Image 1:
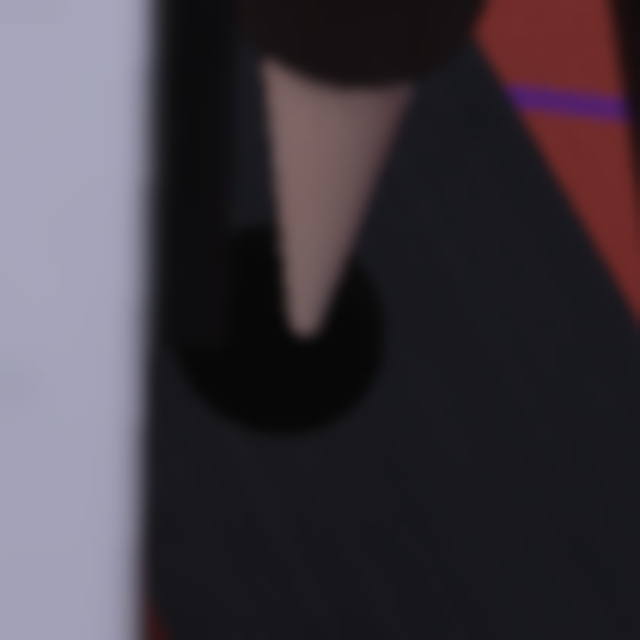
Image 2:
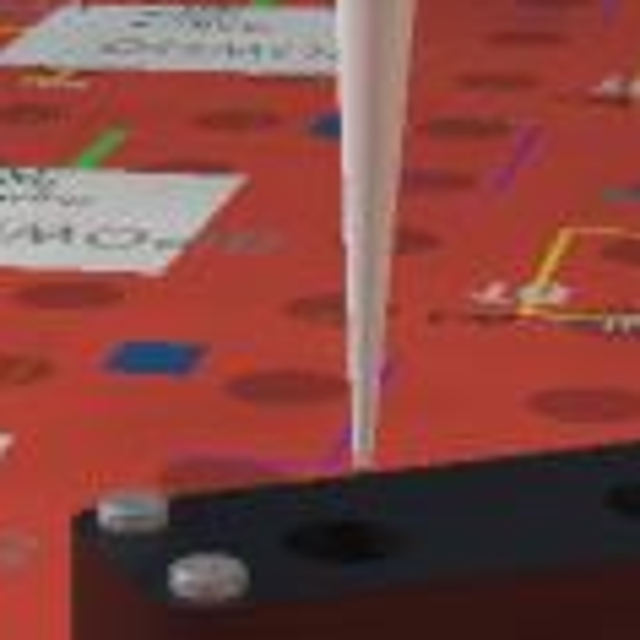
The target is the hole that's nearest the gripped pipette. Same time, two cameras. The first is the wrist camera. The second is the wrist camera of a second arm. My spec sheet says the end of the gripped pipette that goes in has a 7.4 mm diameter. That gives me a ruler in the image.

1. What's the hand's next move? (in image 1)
It's lined up and straight, so slide it straight in.
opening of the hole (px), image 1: (278, 328)
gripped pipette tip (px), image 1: (306, 318)
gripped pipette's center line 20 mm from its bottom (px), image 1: (322, 196)
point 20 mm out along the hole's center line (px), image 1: (292, 212)
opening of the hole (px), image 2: (344, 541)
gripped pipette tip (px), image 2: (363, 464)
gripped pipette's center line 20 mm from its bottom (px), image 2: (369, 237)
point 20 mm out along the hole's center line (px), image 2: (351, 317)
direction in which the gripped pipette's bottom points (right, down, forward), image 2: [0.04, 0.92, 0.38]
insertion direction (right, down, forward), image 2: [0.04, 0.92, 0.38]
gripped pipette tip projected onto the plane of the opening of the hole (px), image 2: (360, 537)
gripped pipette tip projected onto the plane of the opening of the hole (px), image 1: (301, 353)
